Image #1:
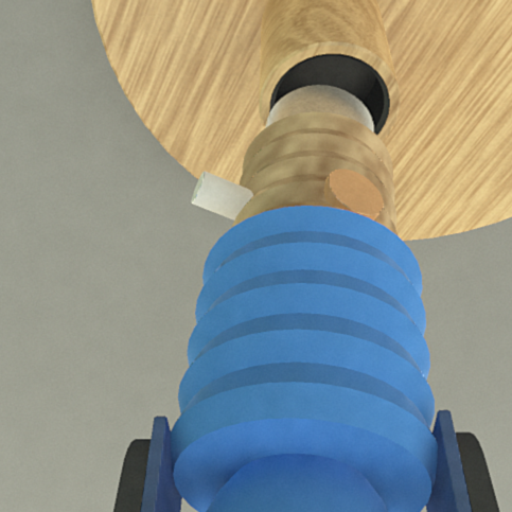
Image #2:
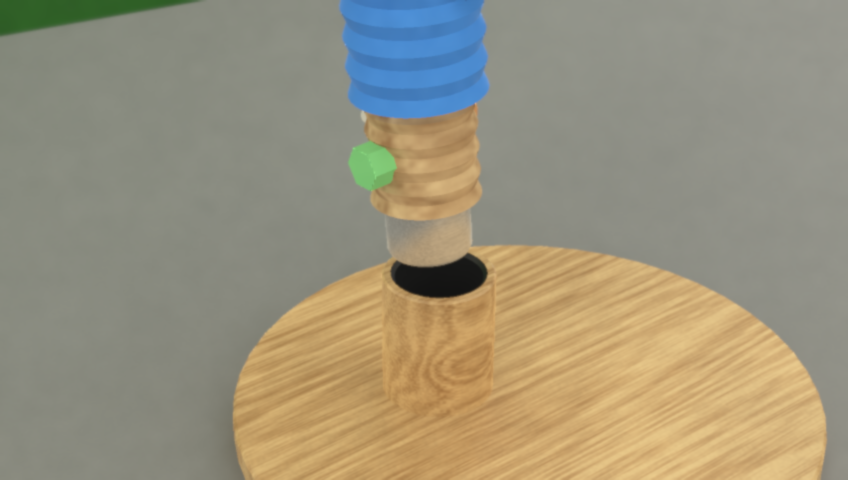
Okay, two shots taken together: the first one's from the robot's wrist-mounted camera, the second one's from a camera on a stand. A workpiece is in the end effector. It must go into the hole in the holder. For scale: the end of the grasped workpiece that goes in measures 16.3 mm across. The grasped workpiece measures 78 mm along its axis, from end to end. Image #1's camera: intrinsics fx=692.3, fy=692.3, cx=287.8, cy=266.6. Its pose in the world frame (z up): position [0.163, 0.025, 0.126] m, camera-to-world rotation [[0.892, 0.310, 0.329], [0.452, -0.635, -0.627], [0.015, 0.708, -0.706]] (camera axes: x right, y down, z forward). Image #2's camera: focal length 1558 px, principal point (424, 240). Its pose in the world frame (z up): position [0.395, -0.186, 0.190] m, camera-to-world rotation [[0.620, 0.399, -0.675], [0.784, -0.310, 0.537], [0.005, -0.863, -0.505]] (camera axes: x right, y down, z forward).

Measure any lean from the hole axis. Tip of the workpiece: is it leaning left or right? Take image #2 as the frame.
Right.
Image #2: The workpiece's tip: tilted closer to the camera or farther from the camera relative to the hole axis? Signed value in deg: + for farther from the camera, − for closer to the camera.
-2
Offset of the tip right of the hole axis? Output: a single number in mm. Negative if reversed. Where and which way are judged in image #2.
-1.8
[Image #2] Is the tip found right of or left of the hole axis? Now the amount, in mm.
1.8 mm left
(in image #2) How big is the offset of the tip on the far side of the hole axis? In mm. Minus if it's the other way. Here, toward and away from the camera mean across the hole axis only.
0.5
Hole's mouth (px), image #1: (329, 109)
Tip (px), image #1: (319, 130)
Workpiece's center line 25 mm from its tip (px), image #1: (313, 243)
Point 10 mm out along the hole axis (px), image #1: (333, 146)
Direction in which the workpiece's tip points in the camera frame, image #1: [0.06, -0.71, 0.70]
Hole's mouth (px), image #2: (439, 272)
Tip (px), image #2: (430, 246)
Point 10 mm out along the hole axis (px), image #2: (439, 227)
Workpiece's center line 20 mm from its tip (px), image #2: (423, 152)
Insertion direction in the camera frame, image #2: [0.00, 0.86, 0.51]
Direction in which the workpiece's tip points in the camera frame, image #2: [0.07, 0.87, 0.48]
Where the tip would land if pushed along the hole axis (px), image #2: (429, 270)
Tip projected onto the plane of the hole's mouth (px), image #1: (318, 110)
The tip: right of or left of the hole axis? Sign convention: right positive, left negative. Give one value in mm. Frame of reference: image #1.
-1.8
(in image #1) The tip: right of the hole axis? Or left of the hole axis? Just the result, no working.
Left
